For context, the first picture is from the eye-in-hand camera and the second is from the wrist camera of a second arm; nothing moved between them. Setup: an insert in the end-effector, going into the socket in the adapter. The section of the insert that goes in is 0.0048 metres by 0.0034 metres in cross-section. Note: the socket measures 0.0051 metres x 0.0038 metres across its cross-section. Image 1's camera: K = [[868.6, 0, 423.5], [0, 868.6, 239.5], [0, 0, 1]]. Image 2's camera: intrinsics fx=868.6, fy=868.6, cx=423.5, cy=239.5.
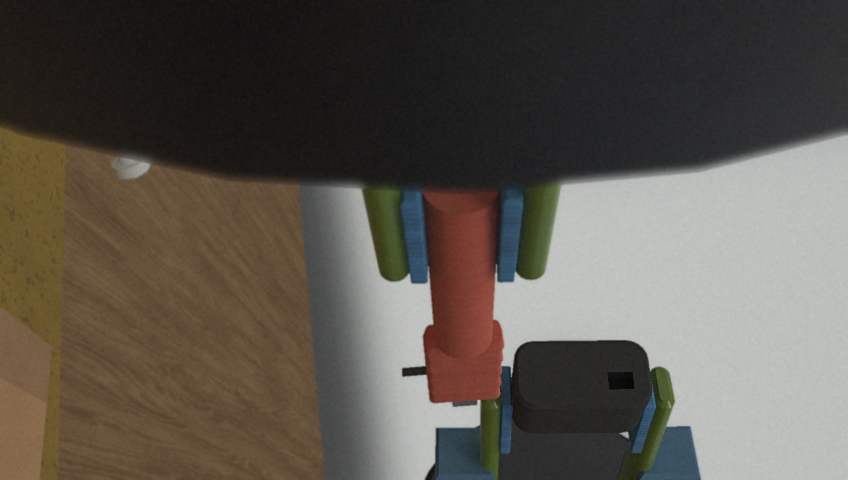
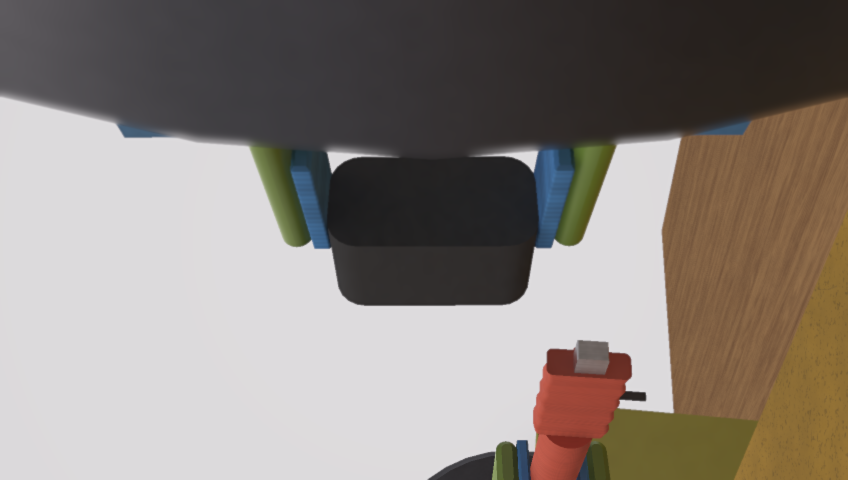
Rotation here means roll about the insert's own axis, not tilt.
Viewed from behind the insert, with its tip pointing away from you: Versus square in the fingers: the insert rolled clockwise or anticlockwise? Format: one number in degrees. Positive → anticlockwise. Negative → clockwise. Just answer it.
4.4
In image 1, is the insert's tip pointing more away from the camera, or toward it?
Away
